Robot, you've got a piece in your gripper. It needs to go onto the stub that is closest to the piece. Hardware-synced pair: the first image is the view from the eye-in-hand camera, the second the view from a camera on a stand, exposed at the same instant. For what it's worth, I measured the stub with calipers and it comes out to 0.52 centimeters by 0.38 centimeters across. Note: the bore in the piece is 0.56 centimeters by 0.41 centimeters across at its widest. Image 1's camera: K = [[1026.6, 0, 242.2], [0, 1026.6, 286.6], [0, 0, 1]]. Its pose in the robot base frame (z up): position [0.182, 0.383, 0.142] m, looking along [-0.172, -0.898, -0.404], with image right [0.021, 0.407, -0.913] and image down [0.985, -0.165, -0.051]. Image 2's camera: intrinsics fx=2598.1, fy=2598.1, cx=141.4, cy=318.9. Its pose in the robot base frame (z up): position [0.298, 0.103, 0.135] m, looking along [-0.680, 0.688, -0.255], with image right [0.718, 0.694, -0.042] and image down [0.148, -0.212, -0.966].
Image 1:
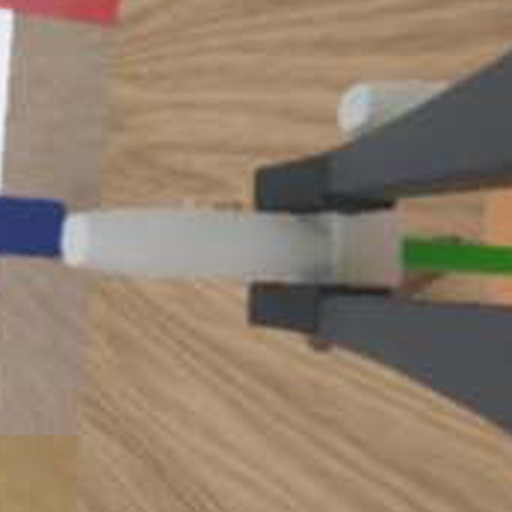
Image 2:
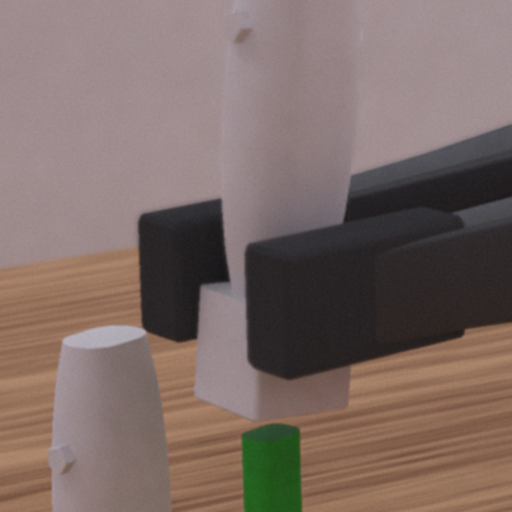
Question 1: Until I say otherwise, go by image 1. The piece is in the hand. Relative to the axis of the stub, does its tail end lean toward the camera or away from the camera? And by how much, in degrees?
5 degrees toward

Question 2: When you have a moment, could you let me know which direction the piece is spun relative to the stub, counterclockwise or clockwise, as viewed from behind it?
Clockwise

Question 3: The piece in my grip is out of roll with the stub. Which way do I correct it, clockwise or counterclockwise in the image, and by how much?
Counterclockwise, by 11°.

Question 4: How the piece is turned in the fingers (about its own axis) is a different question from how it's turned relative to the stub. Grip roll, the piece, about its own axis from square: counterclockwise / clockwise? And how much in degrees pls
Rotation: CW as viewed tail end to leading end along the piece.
0 degrees

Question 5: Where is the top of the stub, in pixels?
(394,252)

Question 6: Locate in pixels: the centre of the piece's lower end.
(378,251)

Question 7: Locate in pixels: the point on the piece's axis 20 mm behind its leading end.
(251,246)

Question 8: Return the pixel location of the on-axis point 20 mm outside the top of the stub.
(262,242)

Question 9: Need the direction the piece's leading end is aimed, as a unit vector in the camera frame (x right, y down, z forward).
[0.87, 0.01, 0.49]

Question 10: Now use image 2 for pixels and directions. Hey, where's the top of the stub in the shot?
(270,432)

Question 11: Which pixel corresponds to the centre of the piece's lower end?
(270,404)

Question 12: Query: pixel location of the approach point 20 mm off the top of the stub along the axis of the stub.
(263,209)

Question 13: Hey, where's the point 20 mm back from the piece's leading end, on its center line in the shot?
(286,178)

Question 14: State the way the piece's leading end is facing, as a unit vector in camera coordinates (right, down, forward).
[-0.05, 0.97, 0.23]

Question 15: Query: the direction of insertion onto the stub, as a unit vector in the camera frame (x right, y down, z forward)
[0.04, 0.97, 0.26]

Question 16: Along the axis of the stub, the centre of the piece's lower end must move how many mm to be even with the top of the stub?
3 mm

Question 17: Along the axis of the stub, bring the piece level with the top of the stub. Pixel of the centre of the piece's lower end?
(271,431)

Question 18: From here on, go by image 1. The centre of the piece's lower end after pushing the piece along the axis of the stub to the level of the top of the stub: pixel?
(394,252)

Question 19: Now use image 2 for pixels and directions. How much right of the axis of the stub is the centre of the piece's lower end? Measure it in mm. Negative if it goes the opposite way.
0
